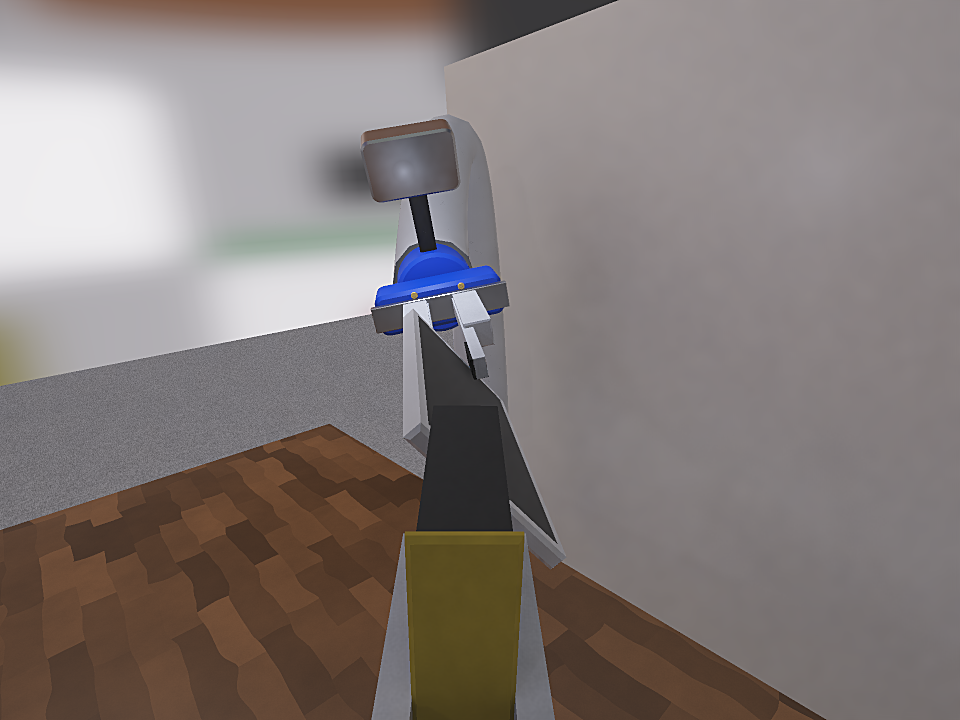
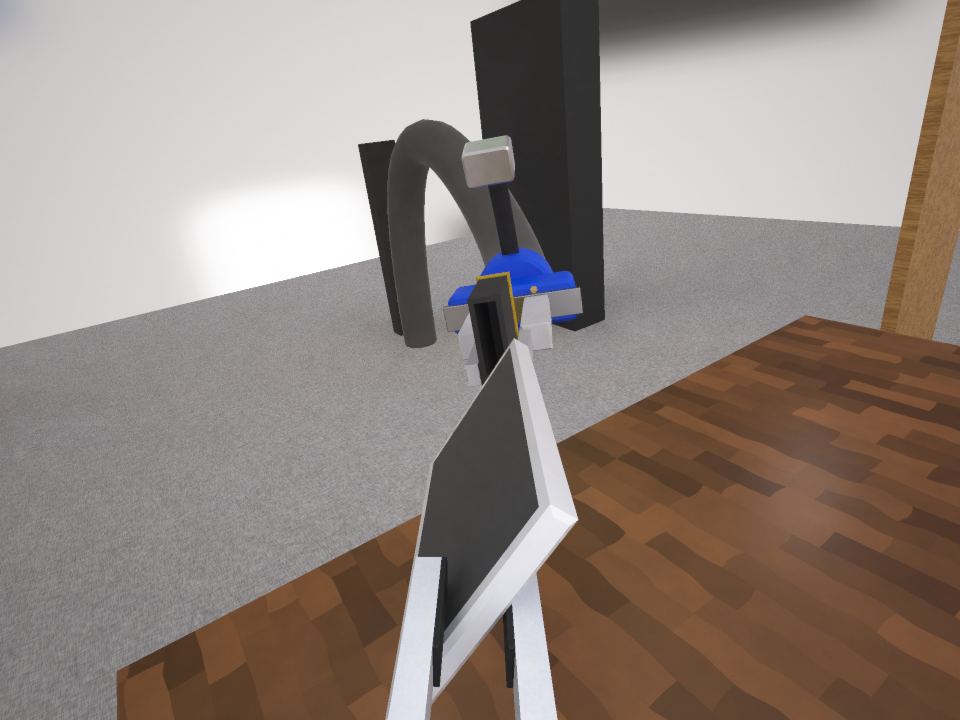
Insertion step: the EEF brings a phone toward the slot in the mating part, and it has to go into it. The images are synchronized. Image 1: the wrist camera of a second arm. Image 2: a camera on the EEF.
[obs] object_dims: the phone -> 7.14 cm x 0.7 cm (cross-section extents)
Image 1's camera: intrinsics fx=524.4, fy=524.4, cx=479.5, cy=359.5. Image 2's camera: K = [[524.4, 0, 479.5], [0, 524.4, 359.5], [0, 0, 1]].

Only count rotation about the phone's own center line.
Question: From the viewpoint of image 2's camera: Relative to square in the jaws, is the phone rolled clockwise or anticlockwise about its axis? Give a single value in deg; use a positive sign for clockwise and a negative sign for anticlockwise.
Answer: 31
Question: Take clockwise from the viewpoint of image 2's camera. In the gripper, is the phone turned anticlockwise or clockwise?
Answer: Clockwise
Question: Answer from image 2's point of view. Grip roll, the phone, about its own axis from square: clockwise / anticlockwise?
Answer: Clockwise
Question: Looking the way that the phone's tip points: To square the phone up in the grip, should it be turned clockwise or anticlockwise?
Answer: Anticlockwise
